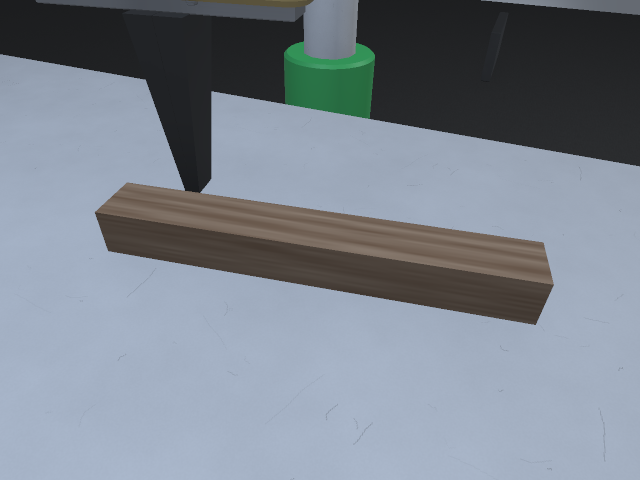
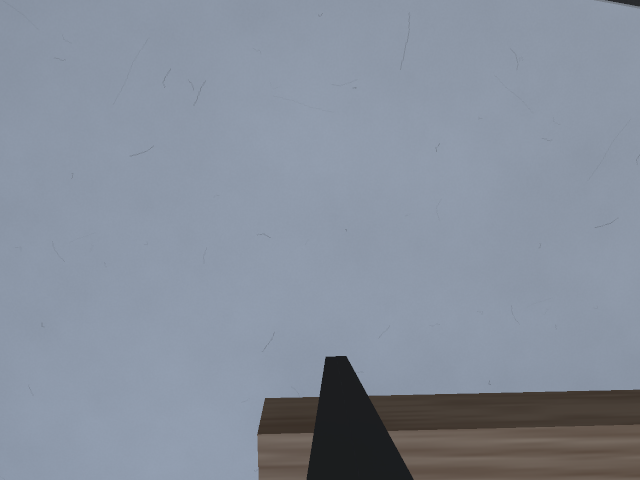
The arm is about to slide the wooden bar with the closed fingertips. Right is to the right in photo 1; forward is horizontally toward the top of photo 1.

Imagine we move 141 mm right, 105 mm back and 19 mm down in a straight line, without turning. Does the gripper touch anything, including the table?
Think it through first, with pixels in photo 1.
Path of the gripper's tip: (199, 186) to (493, 363)
Height above the table: 15 mm to -4 mm
After 27 mm, a finger hits the wooden bar at (214, 195).
Answer: Yes
